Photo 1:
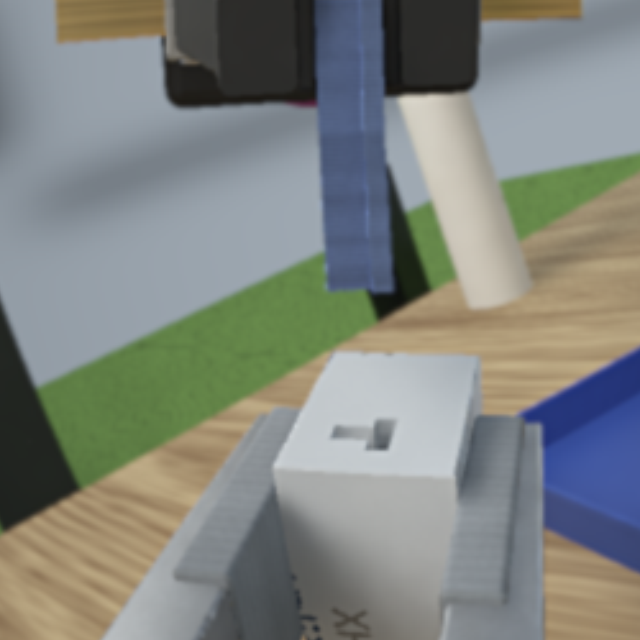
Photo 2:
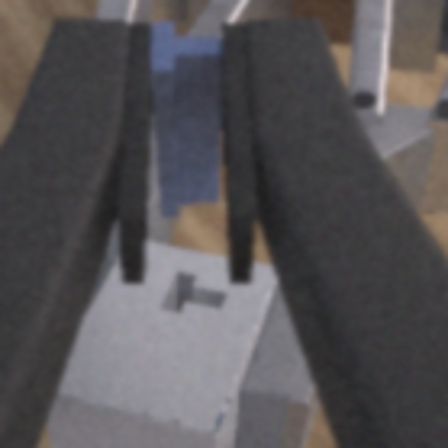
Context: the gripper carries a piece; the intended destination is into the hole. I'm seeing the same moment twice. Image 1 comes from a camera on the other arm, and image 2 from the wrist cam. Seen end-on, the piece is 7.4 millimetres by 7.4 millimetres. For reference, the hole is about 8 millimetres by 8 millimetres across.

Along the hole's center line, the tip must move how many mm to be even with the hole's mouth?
20.9 mm

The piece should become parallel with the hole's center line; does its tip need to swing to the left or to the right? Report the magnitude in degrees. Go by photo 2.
Left, 1.1°

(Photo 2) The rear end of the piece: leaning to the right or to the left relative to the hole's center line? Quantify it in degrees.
Left, 1.1°

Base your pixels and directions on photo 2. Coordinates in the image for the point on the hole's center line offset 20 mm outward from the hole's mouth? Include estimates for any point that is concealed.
(198, 212)

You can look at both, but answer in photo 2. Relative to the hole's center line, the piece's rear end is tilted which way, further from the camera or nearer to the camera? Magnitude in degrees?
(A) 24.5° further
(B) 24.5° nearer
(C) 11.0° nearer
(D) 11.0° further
C

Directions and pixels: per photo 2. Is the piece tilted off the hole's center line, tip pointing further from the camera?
Yes

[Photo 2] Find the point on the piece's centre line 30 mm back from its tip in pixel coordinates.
(186, 63)

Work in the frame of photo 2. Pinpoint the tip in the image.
(190, 196)

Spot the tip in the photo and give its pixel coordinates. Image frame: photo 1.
(358, 287)

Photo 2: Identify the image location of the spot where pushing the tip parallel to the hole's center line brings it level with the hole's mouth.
(188, 283)

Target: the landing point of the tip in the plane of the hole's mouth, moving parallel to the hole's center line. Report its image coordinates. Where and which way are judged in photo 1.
(372, 441)

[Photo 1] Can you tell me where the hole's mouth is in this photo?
(362, 433)

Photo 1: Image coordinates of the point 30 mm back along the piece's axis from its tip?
(347, 26)

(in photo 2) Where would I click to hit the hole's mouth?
(196, 295)
